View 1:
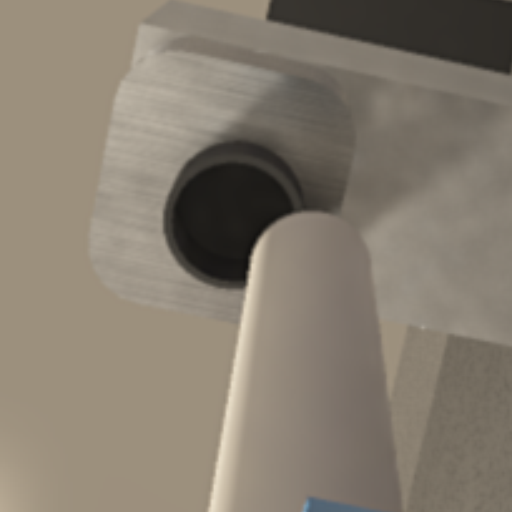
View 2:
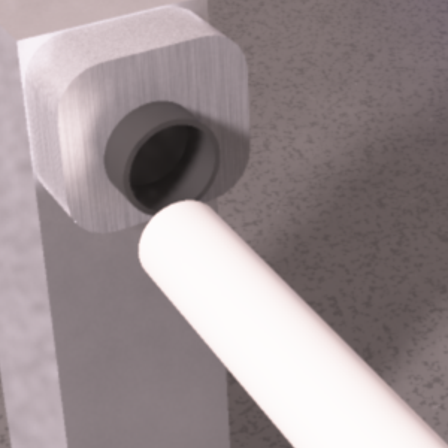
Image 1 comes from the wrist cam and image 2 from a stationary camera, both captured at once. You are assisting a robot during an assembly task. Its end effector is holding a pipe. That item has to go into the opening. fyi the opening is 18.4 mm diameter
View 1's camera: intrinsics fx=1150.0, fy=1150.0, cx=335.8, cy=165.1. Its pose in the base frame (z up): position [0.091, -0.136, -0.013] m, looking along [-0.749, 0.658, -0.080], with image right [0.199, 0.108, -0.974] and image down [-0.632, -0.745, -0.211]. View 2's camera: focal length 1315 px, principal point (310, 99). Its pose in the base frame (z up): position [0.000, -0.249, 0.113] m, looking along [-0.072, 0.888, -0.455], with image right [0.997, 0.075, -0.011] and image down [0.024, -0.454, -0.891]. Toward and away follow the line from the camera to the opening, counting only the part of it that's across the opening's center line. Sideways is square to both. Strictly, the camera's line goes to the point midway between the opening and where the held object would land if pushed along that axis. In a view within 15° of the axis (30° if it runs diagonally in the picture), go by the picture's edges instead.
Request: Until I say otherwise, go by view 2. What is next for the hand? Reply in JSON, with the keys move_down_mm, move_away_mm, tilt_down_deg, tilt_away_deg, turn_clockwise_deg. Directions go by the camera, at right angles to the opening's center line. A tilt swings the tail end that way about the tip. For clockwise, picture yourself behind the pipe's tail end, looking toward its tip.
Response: {"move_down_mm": -9.0, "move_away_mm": -8.7, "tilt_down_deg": -1, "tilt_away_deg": 2, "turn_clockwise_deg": 0}
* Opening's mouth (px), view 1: (233, 222)
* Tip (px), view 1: (311, 269)
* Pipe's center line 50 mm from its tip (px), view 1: (308, 438)
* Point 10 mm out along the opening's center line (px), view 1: (229, 242)
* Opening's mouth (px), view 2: (172, 168)
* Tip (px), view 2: (180, 241)
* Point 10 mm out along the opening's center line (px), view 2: (197, 190)
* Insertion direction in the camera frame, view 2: [-0.53, -0.38, 0.76]
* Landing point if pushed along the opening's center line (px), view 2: (165, 225)
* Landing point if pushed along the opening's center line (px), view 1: (311, 255)
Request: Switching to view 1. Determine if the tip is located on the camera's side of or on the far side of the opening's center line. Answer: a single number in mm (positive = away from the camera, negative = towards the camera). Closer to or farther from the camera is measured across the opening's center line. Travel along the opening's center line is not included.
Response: +4.1
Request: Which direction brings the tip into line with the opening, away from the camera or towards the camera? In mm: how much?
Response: Towards, 4.1 mm
